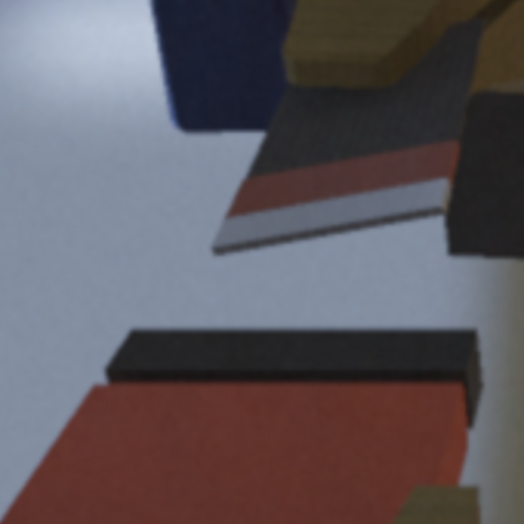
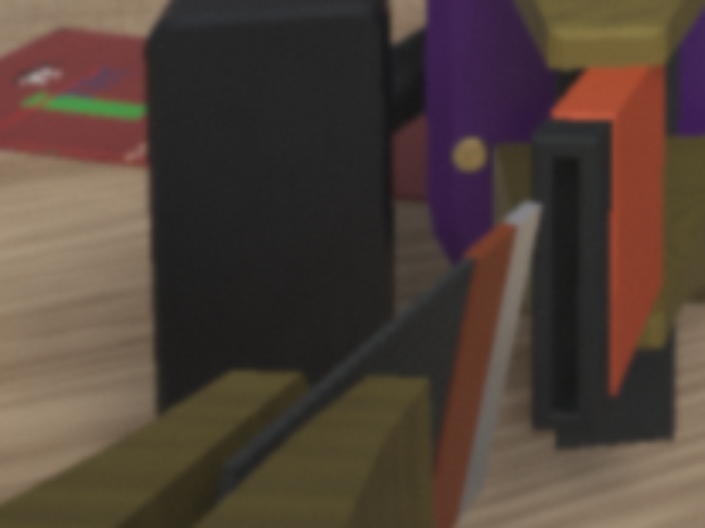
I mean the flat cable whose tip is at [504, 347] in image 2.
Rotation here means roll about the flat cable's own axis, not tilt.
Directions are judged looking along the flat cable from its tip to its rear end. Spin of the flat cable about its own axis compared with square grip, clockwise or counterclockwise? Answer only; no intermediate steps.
Counterclockwise
